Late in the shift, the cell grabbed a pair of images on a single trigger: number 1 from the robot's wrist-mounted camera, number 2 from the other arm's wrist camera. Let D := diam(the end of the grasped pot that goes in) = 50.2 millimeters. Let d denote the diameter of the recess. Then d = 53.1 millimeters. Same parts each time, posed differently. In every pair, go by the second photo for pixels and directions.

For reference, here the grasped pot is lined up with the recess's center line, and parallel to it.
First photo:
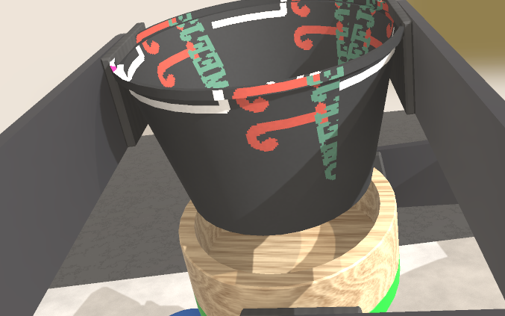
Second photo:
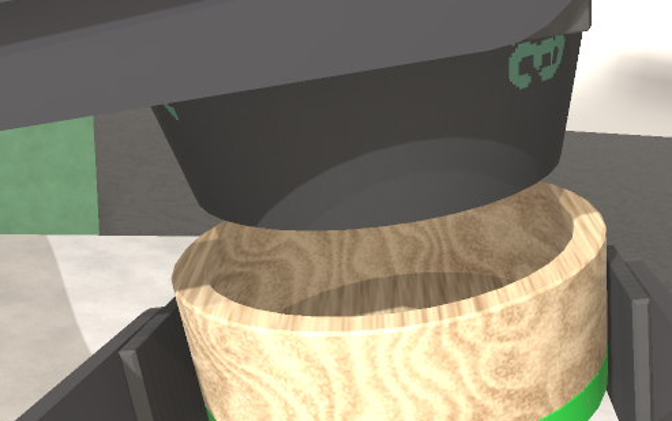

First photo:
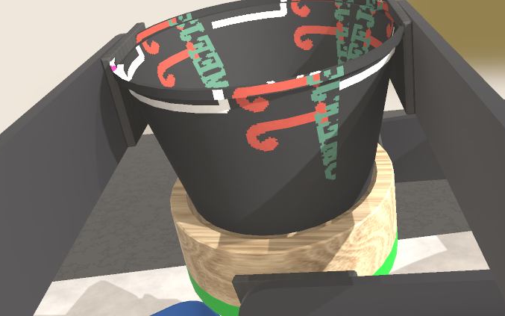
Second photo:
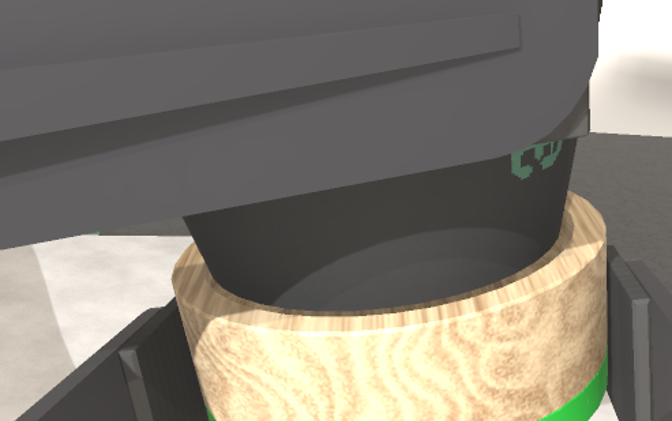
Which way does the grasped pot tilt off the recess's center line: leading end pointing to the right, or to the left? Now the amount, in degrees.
0°
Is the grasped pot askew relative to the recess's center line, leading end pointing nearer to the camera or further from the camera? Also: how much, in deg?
0°
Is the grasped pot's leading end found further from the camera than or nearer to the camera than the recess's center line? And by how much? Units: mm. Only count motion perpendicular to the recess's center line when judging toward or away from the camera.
0 mm
